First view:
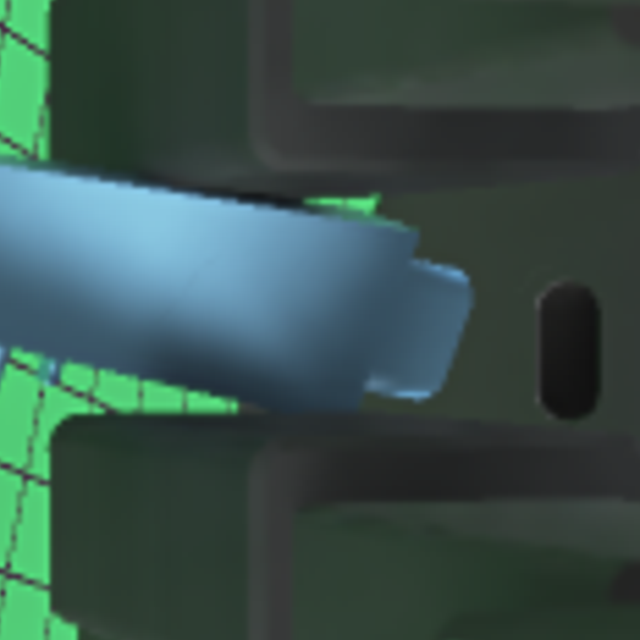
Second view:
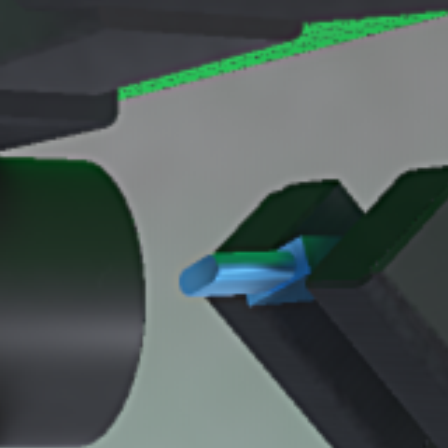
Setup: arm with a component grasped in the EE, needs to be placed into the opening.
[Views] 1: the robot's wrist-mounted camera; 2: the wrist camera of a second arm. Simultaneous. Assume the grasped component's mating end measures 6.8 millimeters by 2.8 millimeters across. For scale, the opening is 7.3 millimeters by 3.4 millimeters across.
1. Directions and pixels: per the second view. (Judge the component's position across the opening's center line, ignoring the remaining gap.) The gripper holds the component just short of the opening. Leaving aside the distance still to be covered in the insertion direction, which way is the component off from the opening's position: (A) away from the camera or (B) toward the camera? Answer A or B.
A
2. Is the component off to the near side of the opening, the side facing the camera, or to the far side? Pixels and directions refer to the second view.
far
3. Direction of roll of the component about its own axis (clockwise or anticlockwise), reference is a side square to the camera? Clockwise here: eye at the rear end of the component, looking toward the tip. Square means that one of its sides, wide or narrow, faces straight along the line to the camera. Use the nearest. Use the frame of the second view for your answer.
clockwise
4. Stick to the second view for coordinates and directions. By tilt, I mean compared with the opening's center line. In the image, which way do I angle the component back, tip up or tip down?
Tip up
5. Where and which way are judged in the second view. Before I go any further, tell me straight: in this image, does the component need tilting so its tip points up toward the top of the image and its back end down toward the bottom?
Yes
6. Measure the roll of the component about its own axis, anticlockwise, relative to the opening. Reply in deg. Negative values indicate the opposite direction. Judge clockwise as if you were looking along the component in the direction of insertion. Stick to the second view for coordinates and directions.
-19
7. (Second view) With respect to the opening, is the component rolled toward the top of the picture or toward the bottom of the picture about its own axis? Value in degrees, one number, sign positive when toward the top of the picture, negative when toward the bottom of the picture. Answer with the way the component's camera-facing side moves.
19
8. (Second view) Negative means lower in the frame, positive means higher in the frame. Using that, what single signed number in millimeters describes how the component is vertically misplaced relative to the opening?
+2.3 mm
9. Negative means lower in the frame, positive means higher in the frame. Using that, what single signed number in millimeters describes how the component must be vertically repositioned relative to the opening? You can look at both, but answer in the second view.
-2.3 mm
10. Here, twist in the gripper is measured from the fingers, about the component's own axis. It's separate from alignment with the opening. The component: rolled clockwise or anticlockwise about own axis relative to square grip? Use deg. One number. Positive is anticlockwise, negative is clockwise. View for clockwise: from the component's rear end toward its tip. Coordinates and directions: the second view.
-19
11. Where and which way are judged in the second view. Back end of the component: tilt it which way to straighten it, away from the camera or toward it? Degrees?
Toward the camera, 5°
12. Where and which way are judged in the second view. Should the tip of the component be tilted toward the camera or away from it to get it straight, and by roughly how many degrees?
Away from the camera, 5°
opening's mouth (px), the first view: (567, 351)
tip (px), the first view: (435, 334)
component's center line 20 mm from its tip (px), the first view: (239, 296)
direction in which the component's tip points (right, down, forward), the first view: [0.56, 0.09, 0.82]
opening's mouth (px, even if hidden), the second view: (83, 298)
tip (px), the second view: (198, 275)
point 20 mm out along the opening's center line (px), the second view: (271, 301)
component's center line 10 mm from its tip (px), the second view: (283, 271)
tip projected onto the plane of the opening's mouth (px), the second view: (78, 273)
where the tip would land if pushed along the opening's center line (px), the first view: (525, 332)
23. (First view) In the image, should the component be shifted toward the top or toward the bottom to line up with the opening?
Toward the bottom
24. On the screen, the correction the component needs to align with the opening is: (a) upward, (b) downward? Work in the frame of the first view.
(b) downward
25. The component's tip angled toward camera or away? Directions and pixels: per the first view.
toward
